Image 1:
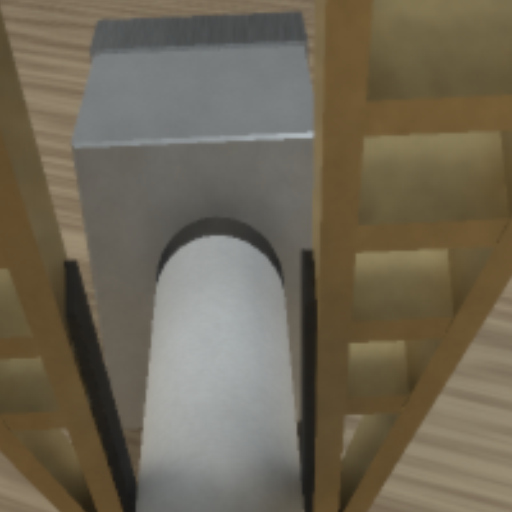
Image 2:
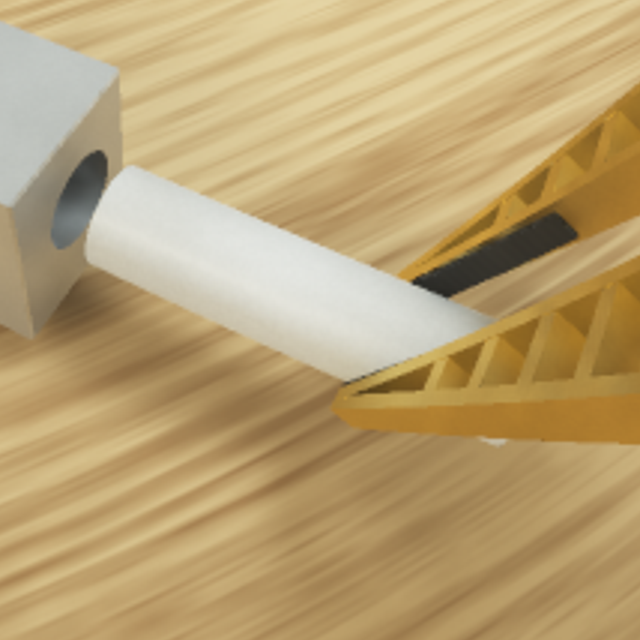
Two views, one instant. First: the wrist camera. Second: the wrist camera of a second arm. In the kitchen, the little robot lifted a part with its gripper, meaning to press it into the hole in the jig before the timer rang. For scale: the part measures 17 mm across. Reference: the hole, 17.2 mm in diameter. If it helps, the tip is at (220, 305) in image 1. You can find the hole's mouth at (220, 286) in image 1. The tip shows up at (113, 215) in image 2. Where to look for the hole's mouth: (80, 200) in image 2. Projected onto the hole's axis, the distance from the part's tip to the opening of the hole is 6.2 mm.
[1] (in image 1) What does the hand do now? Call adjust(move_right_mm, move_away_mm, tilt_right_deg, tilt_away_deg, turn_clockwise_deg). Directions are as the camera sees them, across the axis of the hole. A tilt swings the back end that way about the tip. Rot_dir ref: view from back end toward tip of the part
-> adjust(0.0, 0.0, 0, 0, 0)
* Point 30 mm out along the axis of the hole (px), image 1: (221, 391)
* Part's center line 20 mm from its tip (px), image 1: (220, 376)
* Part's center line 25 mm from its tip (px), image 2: (256, 279)
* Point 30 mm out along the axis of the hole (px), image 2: (249, 275)
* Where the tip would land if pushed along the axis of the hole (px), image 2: (80, 200)
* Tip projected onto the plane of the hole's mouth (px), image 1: (220, 286)
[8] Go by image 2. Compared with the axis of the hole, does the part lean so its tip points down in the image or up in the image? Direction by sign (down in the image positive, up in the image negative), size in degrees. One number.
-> 0
